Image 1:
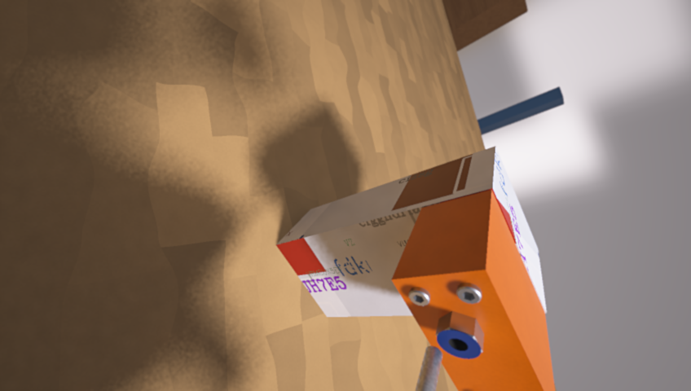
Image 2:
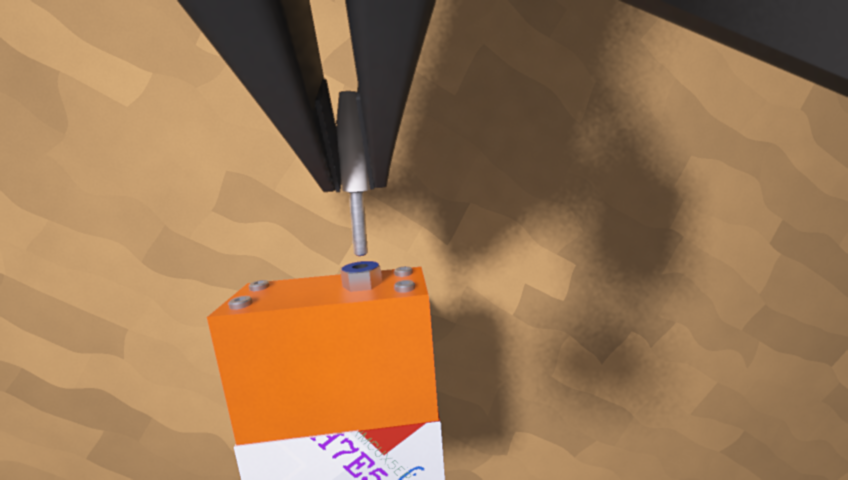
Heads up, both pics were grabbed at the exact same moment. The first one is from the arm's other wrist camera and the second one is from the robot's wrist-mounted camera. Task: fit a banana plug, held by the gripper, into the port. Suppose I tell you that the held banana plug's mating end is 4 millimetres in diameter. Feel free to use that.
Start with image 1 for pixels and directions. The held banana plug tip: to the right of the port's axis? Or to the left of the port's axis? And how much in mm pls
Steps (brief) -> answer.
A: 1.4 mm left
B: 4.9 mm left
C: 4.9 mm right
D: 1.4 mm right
Leading end at (434, 349), port at (458, 344)
Gap along the axis ≈ 1.6 mm
Pushed straight in, it lands at (435, 343)
Its miss has a component of 22.4 px to the left
Scale that way ≈ 4.58 px/mm
Offset = 22.4 / 4.58 = 4.9 mm
Answer: B
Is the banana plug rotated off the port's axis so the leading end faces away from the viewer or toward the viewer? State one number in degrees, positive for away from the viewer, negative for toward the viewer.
2
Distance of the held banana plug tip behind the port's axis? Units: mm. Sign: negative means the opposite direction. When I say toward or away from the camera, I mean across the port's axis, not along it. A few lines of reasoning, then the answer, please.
Image 1: leading end at (434, 349), port at (458, 344)
Image 2: leading end at (361, 254), port at (360, 266)
Let g be the gap along the axis, d the offset away from image 1's camera, and s the offset to the right in image 1
s ≈ -4.9 mm
In image 1 it looks 2.8 mm out along the axis: 0.83 g + 0.56 d + 0.02 s = 2.8
In image 2 it looks 0.6 mm across the axis (right is positive): -0.81 d - 0.58 s = 0.6
Solving: g = 1.6 mm, d = 2.8 mm
Answer: 2.8
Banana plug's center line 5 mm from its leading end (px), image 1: (430, 369)
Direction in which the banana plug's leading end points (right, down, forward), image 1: [0.44, -0.46, 0.77]
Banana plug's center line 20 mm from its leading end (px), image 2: (355, 182)
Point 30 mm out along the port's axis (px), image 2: (346, 149)
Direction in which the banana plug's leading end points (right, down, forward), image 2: [0.03, 0.97, 0.23]
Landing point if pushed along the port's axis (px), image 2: (361, 260)
